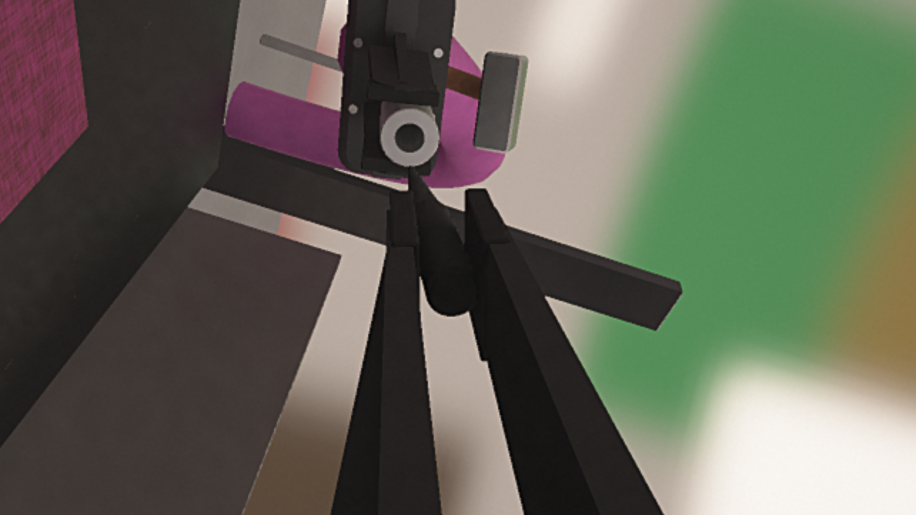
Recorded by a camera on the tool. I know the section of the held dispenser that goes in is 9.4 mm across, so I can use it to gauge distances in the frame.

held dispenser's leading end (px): [410, 168]
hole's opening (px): [409, 138]
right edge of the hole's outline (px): [424, 137]
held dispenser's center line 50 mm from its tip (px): [430, 225]
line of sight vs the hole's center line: 14°
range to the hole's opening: 24.6 cm
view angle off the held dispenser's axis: 17°
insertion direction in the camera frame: [-0.10, -0.37, 0.92]
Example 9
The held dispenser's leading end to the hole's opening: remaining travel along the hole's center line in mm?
Hard to tell when looking along the axis: about 27 to 53 mm. A side view would help.
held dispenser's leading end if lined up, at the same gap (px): [413, 163]
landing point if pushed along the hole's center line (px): [407, 142]
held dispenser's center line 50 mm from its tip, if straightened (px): [417, 225]
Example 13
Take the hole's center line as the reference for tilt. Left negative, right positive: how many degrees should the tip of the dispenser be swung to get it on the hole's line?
3°
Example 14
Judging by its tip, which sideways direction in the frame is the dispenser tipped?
Left
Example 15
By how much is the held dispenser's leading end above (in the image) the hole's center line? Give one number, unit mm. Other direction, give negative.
-1.7
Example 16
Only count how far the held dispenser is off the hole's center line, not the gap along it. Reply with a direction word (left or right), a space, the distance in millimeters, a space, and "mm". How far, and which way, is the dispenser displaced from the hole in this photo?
left 0.8 mm
